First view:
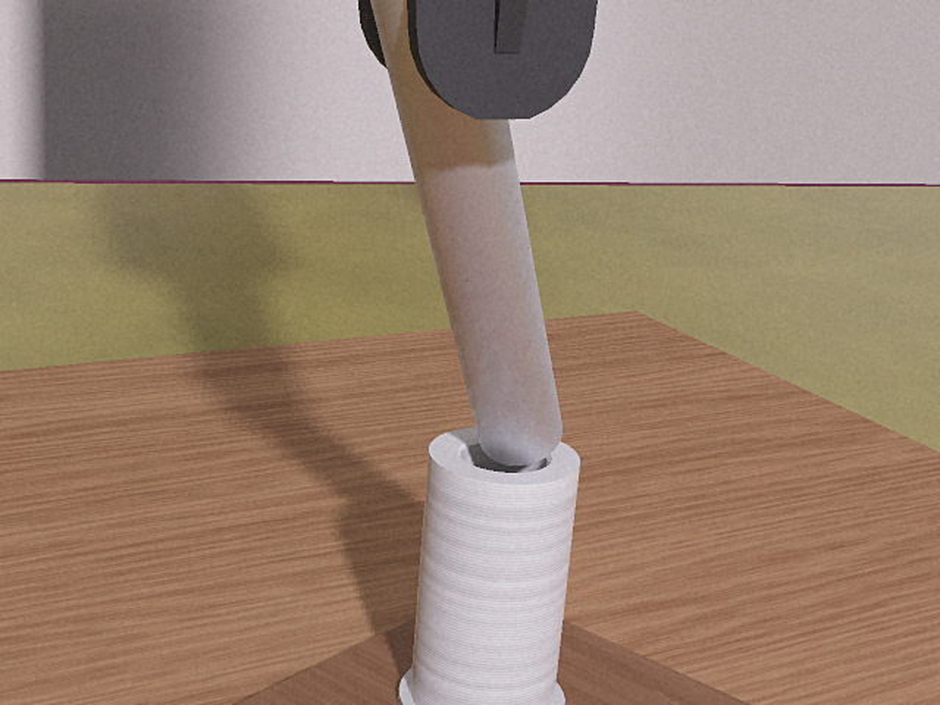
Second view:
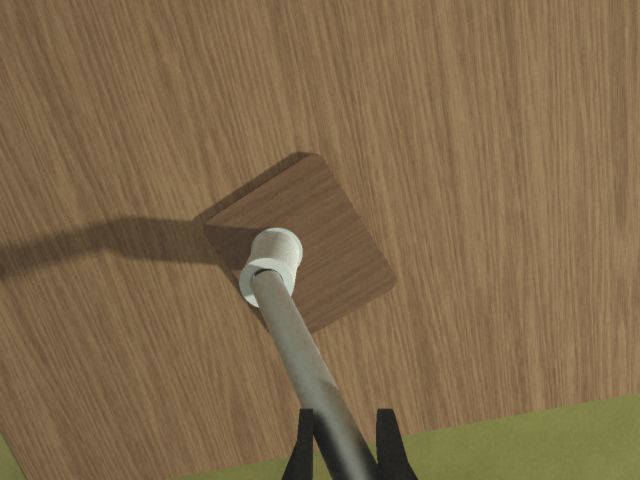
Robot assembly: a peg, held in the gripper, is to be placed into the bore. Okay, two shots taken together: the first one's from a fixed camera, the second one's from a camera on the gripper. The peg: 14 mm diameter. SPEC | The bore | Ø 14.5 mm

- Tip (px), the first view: [520, 432]
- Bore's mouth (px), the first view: [504, 454]
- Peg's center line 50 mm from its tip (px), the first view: [473, 210]
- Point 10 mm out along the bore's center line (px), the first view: [509, 397]
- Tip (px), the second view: [265, 282]
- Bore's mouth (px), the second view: [266, 283]
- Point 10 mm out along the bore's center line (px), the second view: [263, 292]
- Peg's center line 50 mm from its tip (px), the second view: [308, 373]
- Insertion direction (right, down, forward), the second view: [0.00, -0.28, 0.96]
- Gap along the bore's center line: 0.004 m
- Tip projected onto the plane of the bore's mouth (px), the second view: [266, 279]
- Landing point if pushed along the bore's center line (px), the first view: [518, 454]

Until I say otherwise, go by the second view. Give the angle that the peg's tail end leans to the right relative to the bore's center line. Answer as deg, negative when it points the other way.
+30

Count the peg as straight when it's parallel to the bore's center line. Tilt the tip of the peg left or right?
Right

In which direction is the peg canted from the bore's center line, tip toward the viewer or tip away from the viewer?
Toward

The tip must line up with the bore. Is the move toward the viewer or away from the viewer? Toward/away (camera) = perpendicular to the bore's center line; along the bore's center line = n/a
Away

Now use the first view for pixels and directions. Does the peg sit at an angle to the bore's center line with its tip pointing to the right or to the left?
Right
